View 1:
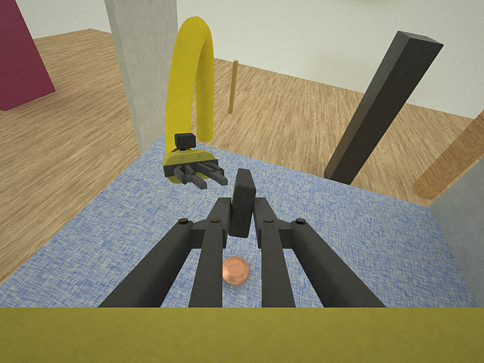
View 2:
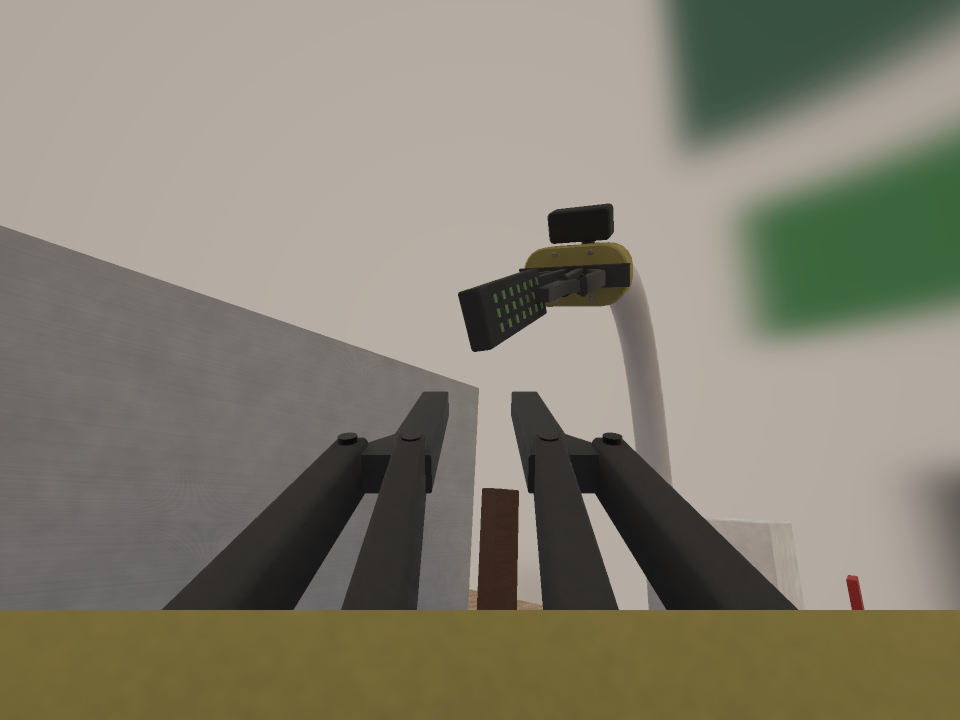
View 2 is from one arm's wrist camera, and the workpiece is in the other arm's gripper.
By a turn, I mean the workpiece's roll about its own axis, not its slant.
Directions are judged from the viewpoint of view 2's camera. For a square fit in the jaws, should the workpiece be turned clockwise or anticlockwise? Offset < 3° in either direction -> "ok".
Clockwise

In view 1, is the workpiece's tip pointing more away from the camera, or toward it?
Away
